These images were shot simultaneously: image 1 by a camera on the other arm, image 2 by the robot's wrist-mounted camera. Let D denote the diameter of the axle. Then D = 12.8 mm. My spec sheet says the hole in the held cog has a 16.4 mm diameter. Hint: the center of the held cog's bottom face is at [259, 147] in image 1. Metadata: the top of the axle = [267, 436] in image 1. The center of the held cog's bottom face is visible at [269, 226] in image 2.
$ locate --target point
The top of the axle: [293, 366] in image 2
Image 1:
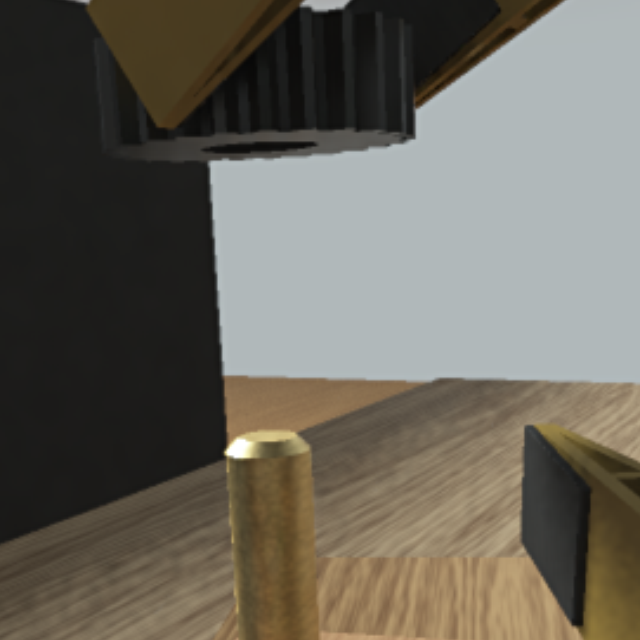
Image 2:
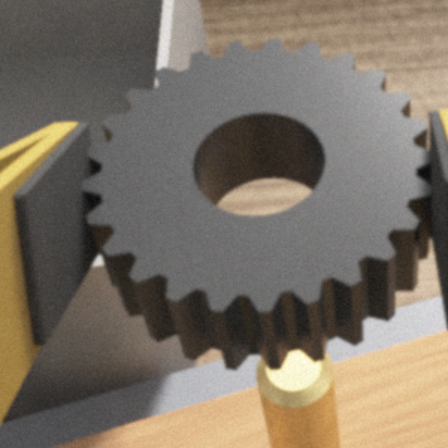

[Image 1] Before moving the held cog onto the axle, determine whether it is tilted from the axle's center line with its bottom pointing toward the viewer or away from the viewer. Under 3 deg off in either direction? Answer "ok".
ok
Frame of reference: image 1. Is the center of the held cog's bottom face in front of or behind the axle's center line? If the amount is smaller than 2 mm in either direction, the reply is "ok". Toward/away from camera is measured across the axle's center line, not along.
ok
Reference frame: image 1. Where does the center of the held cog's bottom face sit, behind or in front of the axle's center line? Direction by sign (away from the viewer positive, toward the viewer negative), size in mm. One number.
-1.0
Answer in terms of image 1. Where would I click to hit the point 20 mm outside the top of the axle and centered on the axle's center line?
[260, 300]
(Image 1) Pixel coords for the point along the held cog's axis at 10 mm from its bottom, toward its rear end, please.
[255, 70]
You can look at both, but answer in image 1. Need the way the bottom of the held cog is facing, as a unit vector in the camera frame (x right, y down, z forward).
[0.05, 0.97, 0.24]
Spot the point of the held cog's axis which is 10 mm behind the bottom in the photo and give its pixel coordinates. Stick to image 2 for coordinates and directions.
[261, 180]
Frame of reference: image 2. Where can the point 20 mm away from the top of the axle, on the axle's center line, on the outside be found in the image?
[283, 300]
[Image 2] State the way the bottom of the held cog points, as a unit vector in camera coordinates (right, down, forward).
[0.02, 0.62, 0.78]
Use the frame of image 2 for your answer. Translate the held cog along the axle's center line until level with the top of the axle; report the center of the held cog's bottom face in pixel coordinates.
[292, 374]
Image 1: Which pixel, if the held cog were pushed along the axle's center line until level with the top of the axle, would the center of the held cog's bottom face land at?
[275, 436]
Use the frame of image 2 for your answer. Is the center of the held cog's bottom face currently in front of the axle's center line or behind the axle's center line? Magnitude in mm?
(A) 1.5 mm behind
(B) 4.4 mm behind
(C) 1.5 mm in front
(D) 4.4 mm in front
C
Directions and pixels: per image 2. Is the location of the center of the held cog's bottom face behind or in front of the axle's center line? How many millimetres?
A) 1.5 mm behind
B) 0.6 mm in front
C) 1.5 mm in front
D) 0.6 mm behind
C
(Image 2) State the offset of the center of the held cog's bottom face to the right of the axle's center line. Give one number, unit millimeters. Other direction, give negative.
-0.4
